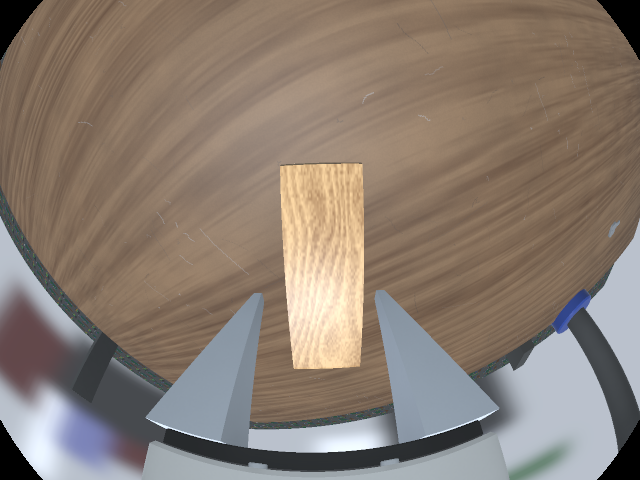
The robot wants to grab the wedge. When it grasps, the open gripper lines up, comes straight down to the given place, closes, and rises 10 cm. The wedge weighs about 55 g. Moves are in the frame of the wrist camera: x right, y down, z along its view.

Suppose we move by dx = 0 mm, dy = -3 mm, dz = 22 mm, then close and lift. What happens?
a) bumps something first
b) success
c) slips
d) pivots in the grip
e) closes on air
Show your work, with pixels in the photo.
Open fingertips: (271, 281) and (366, 279)
Their height above the table: 10 mm
Way in: clear.
The fingers overlap it by 23 mm from their tips.
Width at the pads: 36 mm
Once gripped, the pads press on it head-on.
Weight: about 55 g
Center of mass: (324, 289), 1 mm horizontally from the middle of where it's gripped
The pads can hold that.
Answer: b

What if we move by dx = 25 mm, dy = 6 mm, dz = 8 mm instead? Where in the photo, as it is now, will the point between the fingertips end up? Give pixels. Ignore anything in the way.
(367, 303)

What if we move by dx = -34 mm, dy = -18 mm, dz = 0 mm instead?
(248, 258)

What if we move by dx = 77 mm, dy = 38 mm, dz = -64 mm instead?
(525, 413)
